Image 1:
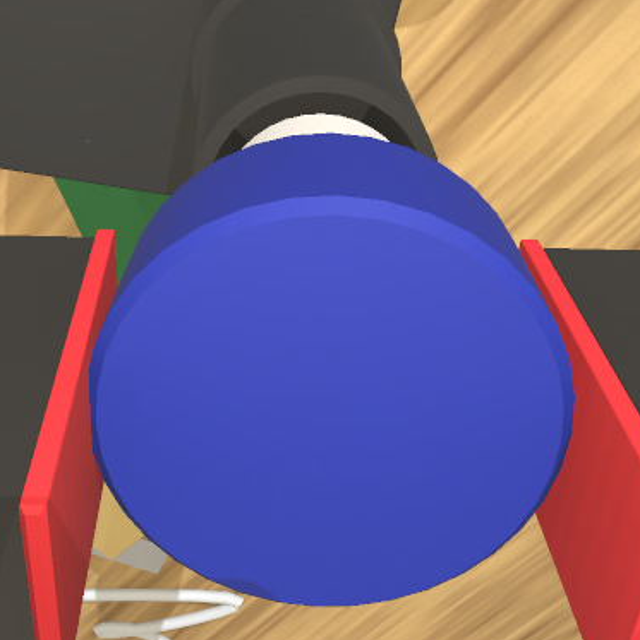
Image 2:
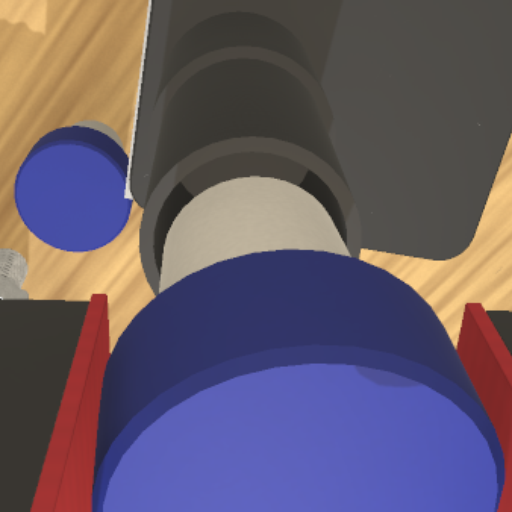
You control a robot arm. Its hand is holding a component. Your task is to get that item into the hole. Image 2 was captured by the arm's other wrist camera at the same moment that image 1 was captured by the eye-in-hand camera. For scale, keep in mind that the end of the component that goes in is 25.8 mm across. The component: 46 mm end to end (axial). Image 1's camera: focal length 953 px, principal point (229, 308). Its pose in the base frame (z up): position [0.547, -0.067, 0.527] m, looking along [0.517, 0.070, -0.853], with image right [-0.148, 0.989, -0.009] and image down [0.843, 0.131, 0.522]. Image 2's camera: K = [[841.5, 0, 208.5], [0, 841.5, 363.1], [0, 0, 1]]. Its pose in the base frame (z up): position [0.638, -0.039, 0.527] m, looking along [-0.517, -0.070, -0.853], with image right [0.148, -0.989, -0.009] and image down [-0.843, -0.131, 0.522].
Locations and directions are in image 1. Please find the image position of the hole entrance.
(315, 197)
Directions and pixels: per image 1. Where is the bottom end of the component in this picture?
(317, 210)
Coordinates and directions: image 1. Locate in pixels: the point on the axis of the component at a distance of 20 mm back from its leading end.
(319, 282)
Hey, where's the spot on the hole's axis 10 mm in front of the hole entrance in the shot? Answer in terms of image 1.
(321, 234)
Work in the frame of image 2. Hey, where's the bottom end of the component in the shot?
(251, 258)
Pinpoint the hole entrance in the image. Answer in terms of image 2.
(250, 246)
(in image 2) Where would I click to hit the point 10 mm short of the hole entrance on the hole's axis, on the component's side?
(252, 279)
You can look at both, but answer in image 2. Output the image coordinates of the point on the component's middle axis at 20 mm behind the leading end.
(267, 347)
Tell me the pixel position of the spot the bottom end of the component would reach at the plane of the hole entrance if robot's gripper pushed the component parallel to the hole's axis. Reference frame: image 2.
(250, 247)
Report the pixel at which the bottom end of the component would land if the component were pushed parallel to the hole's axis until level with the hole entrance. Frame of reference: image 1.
(315, 196)
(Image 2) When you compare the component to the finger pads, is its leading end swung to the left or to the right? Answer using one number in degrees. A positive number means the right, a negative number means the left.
-4
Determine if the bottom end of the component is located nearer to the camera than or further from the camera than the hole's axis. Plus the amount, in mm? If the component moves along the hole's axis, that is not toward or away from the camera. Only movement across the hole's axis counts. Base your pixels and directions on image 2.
0.0 mm
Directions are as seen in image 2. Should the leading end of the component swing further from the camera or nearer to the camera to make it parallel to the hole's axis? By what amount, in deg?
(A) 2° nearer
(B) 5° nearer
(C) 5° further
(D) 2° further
C
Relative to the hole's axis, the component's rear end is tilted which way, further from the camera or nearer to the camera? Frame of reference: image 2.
further
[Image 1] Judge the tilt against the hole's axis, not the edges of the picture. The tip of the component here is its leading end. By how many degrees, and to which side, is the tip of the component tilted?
3° to the right
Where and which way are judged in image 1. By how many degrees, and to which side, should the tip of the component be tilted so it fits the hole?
3° to the left
